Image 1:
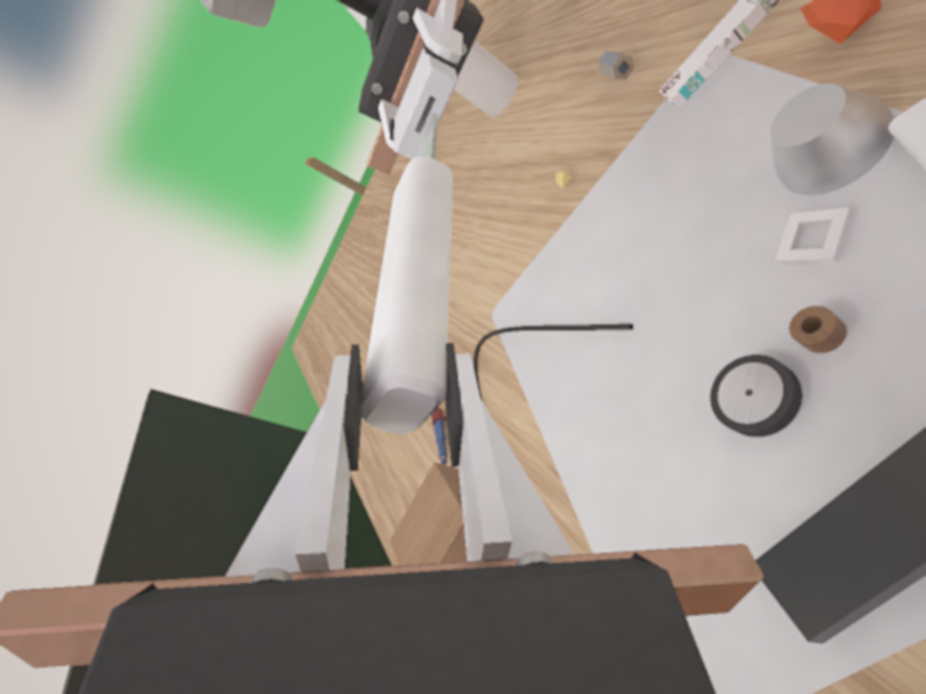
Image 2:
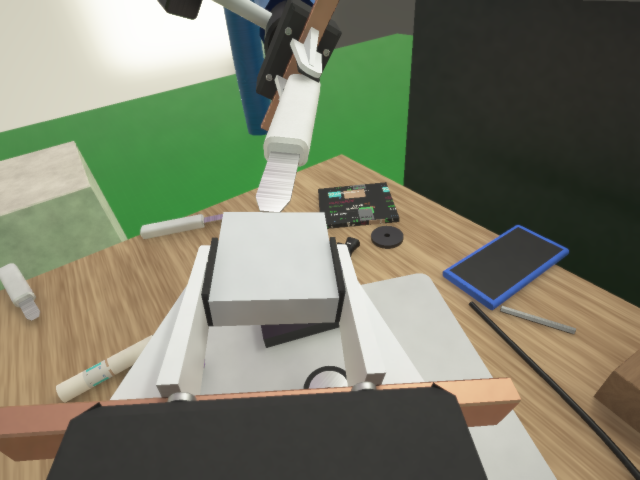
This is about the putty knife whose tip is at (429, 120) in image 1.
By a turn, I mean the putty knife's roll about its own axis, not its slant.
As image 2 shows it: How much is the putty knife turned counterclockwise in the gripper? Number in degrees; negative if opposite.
24
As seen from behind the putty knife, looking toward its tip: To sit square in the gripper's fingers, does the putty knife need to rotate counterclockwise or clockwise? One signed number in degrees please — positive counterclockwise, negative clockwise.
24
